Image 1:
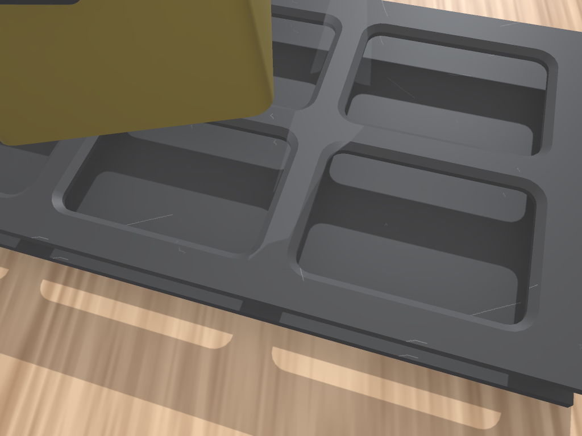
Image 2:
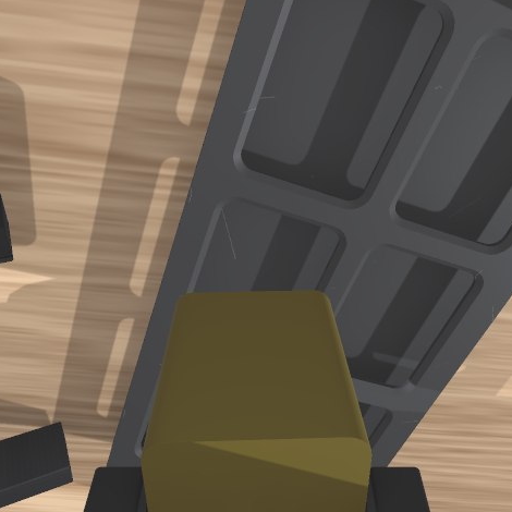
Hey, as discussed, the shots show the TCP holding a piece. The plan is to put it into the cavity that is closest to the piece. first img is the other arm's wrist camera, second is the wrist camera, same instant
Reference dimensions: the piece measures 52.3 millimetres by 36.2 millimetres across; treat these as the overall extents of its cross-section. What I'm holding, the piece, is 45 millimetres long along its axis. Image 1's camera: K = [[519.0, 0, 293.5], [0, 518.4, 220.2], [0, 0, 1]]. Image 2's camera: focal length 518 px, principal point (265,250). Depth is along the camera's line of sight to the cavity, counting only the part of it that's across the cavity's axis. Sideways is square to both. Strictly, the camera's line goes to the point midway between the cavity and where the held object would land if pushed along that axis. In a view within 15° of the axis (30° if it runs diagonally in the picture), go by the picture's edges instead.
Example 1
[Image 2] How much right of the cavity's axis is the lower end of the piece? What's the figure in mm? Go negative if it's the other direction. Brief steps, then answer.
Leading end at (254,380), cavity at (256,289)
Gap along the axis ≈ 37.4 mm
Pushed straight in, it lands at (254,294)
Its miss has a component of 2.1 px left
Scale that way ≈ 3.19 px/mm
Offset = 2.1 / 3.19 = 0.7 mm
Answer: -0.7
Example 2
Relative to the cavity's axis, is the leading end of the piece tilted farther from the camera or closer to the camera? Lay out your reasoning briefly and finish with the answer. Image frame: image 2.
Leading end at (254,380)
30 mm back along its center line: (256,480)
If it were straight, that would be at (254,488)
The difference has a component of 8.0 px closer to the camera
At about 3.1 px/mm, that's 8.0 / 3.1 = 2.6 mm
Its rear end leans asin(2.6 / 30) = 5° that way, so its leading end points farther from the camera
Answer: farther
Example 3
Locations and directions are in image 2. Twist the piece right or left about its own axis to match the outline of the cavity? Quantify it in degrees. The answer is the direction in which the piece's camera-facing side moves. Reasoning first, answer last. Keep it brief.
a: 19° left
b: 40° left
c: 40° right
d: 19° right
Across its leading end, its midline runs from (182,382) to (325,378)
Matched to the cavity, that would run from (184,363) to (320,397)
So it's rolled about 19° left
Answer: d
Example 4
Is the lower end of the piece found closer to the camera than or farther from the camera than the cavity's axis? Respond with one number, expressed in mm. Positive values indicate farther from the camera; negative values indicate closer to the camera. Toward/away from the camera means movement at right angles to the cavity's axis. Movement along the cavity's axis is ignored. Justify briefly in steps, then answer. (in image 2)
Image 2: leading end at (254,380), cavity at (256,289)
Image 1: leading end at (141,61), cavity at (177,168)
Let g be the gap along the axis, d the offset away from image 2's camera, and s the offset to the right in image 2
s ≈ -0.7 mm
In image 2 it looks 23.0 mm out along the axis: 0.58 g + 0.82 d = 23.0
In image 1 it looks 22.1 mm out along the axis: 0.62 g - 0.3 d + 0.73 s = 22.1
Solving: g = 37.3 mm, d = 1.7 mm
Answer: +1.7
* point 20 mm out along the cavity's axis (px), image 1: (156,117)
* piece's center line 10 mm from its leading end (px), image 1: (120,18)
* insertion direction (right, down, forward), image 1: [0.04, 0.49, 0.87]
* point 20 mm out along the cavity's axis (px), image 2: (256,330)
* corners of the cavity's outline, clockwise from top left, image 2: (225,199), (344,236), (282,363), (178,336)
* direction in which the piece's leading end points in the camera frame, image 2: [-0.04, -0.44, 0.90]
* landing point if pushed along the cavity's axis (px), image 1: (184,170)
